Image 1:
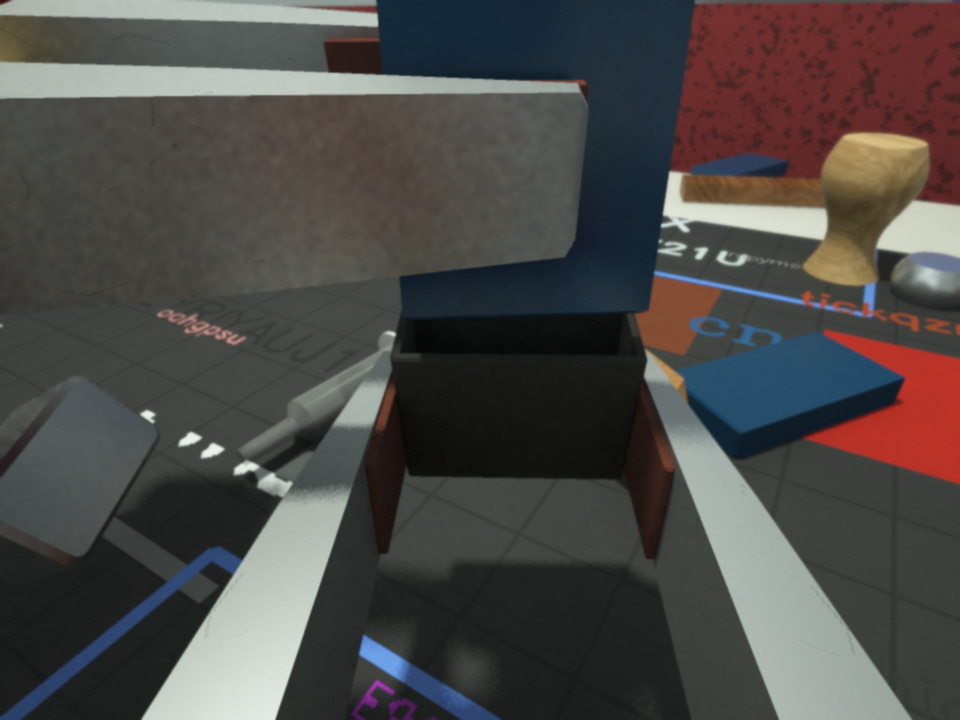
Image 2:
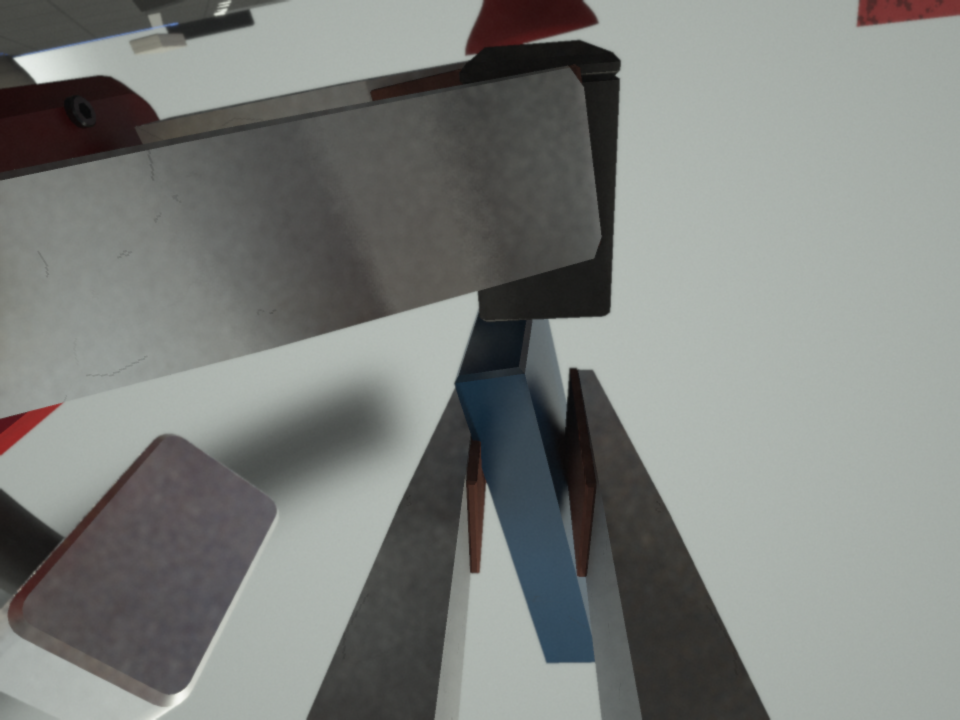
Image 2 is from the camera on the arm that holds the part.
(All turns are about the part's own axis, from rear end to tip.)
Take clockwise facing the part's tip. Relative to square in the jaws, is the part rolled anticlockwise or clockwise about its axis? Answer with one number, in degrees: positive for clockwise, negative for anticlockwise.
5.0
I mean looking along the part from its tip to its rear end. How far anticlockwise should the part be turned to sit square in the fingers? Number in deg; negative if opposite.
5.0
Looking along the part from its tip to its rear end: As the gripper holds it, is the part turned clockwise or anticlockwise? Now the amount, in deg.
Clockwise, 5.0 deg
